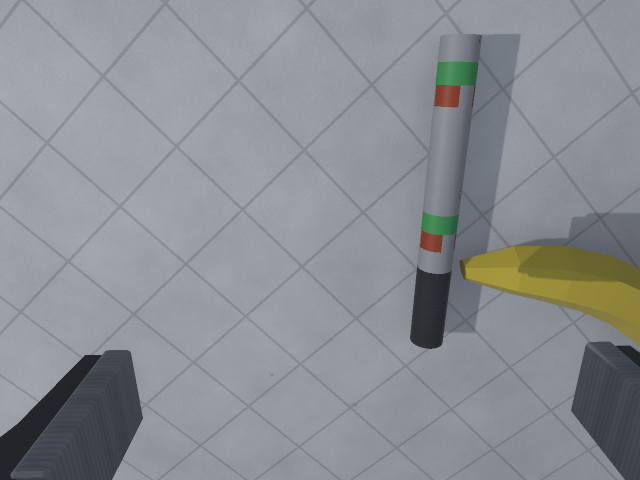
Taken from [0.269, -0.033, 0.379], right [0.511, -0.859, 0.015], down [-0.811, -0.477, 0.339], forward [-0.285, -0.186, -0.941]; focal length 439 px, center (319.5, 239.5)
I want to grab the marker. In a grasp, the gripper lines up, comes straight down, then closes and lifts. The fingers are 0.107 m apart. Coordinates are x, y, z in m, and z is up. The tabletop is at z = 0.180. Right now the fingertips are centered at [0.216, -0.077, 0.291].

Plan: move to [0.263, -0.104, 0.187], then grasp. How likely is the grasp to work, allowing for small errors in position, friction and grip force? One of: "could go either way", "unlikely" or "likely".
likely

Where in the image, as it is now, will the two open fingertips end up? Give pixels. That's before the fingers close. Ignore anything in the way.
[323, 182] and [562, 179]

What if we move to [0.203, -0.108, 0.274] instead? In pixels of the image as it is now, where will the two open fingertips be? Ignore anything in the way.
[236, 421] and [593, 414]

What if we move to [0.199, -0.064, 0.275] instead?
[88, 371] and [468, 365]

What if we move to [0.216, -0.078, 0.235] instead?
[196, 285] and [491, 281]

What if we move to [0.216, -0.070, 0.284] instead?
[119, 355] and [539, 347]
